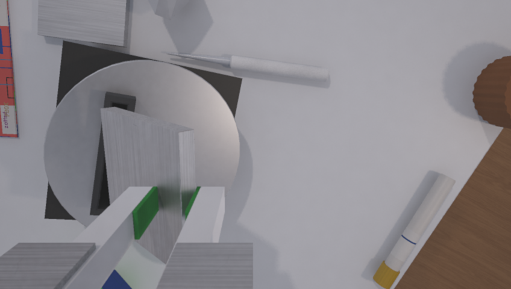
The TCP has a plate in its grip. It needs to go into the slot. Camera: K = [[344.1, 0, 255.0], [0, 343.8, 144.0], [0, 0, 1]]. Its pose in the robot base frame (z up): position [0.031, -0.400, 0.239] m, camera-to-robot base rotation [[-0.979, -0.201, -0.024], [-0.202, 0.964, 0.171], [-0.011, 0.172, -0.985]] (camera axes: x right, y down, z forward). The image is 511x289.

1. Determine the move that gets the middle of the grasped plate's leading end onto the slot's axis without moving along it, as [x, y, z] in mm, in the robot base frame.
[0.7, 0.9, 0.3]
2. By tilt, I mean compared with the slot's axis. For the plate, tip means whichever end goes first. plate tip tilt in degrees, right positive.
-26.7
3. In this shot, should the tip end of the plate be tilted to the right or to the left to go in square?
It should be tilted to the right.
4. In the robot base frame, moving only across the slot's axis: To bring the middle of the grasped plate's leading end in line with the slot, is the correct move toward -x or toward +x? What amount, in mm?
+x, 0.7 mm
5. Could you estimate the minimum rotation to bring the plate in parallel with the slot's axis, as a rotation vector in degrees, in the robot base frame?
[-4, 27, -1]
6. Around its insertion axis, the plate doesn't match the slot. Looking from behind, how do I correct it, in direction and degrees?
Clockwise by 12.2°
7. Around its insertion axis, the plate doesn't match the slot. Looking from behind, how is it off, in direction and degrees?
Counter-clockwise by 12.2°
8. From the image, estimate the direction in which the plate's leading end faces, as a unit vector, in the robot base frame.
[0.74, 0.07, -0.67]
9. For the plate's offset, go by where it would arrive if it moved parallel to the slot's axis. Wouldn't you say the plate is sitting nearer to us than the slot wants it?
Yes
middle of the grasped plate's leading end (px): [113, 167]
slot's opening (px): [112, 158]
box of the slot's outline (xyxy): [97, 102, 127, 210]
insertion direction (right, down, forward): [-0.34, -0.23, 0.91]
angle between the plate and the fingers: 47.0 deg
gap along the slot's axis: 17.9 mm
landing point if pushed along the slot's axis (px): [114, 156]
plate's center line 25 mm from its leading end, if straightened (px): [111, 185]
